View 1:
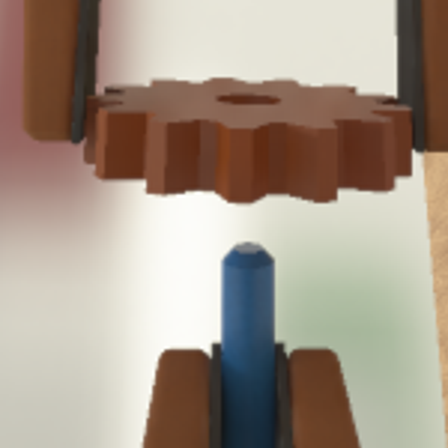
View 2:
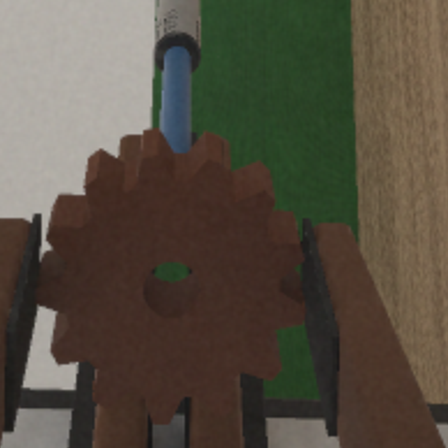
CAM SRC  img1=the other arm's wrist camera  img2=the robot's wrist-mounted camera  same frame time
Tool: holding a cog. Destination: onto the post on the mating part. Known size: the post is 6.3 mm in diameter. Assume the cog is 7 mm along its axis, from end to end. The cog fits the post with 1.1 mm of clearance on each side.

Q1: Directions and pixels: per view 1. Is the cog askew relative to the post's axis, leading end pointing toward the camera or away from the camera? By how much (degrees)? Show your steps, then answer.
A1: If it were straight, the cog would be seen about 77° from end-on
It's seen about 79° from end-on
Its tail end leans 79 - 77 = 2° away from the camera, so its leading end points toward the camera
Answer: toward, 2°

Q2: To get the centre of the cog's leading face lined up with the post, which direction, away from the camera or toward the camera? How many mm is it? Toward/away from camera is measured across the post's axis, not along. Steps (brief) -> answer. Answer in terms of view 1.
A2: View 1: leading end at [247, 163], post at [248, 247]
View 2: leading end at [171, 254], post at [172, 240]
Let g be the gap along the axis, d the offset away from view 1's camera, and s the offset to the right in view 1
s ≈ 0.0 mm
In view 1 it looks 9.0 mm out along the axis: 0.96 g + 0.29 d = 9.0
In view 2 it looks 1.9 mm out along the axis: 0.61 g - 0.8 d + 0.01 s = 1.9
Solving: g = 8.2 mm, d = 3.9 mm
Answer: toward, 3.9 mm

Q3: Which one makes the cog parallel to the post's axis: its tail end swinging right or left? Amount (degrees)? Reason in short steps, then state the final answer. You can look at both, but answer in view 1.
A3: Leading end at [247, 163]
10 mm back along its center line: [249, 76]
If it were straight, that would be at [247, 77]
The difference has a component of 2.0 px right
At about 7.9 px/mm, that's 2.0 / 7.9 = 0.3 mm
Its tail end leans asin(0.3 / 10) = 2° that way, so its leading end points left
Answer: left, 2°
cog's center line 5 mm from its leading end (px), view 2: [171, 278]
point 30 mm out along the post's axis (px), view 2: [167, 407]
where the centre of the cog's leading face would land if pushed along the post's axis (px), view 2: [172, 217]
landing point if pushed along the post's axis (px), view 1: [247, 237]

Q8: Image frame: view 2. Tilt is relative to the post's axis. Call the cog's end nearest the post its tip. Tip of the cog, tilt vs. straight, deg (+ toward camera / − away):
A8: -2°

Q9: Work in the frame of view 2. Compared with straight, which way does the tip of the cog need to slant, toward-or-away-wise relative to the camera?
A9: Toward the camera
